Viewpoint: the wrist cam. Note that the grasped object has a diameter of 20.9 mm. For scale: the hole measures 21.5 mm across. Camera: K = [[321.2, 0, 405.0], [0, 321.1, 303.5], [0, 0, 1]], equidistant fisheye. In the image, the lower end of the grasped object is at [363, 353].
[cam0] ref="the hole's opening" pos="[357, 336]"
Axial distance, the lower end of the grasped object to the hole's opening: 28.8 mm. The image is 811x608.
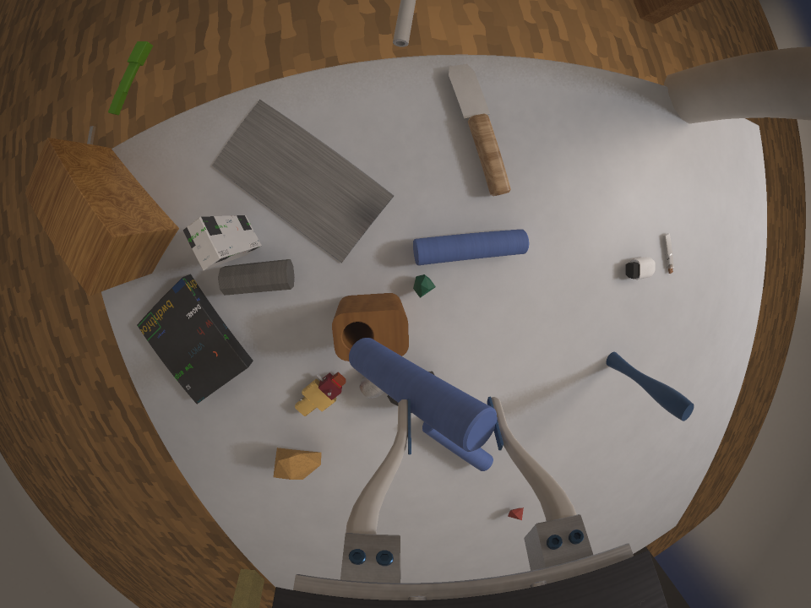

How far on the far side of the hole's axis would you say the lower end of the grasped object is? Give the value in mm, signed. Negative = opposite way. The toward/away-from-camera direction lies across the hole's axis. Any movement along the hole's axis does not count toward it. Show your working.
Leading end at [363, 353], hole at [357, 336]
Gap along the axis ≈ 28.8 mm
Pushed straight in, it lands at [363, 336]
Its miss has a component of 1.1 px nearer to the camera
Scale that way ≈ 1.36 px/mm
Offset = 1.1 / 1.36 = 0.8 mm
=> -0.8

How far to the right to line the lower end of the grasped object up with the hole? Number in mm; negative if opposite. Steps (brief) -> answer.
Leading end at [363, 353], hole at [357, 336]
Gap along the axis ≈ 28.8 mm
Pushed straight in, it lands at [363, 336]
Its miss has a component of 6.2 px to the right
Scale that way ≈ 1.46 px/mm
Offset = 6.2 / 1.46 = 4.2 mm
=> -4.2
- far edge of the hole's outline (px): [356, 351]
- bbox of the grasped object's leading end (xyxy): [349, 338, 376, 367]
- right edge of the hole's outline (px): [373, 338]
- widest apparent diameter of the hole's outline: 31 px
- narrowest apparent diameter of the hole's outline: 29 px
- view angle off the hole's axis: 21°
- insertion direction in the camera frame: [-0.11, -0.27, 0.96]
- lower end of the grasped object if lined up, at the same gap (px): [356, 354]
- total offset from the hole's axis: 4.3 mm
